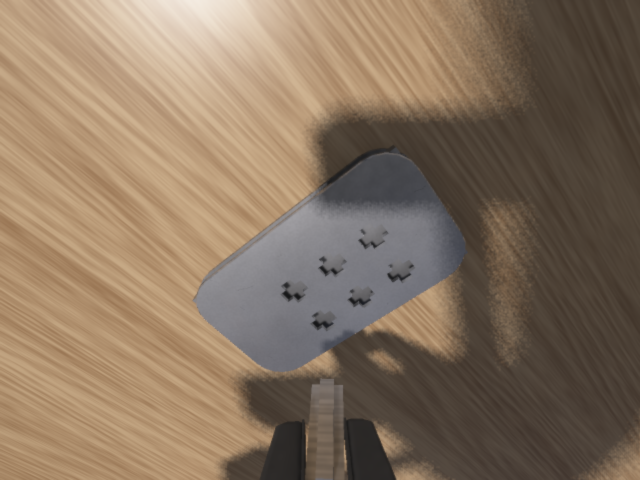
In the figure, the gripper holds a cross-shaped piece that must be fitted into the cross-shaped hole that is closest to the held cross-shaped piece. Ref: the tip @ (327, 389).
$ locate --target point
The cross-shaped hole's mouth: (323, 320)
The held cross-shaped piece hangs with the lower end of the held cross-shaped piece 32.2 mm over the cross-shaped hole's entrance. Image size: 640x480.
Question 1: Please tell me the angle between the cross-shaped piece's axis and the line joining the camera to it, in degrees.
52 deg

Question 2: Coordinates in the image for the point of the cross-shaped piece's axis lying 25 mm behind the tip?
(325, 478)

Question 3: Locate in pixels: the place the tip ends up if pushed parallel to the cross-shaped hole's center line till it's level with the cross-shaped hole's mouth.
(323, 320)

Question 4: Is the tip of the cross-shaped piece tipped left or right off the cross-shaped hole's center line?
right

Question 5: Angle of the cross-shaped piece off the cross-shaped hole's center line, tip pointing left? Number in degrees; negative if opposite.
-4

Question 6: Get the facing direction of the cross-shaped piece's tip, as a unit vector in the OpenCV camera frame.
[0.05, -0.48, 0.87]

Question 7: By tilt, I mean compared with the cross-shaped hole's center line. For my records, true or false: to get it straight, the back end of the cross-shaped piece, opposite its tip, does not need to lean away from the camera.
True

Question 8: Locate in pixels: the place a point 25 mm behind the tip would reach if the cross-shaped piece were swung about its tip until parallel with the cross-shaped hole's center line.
(332, 475)
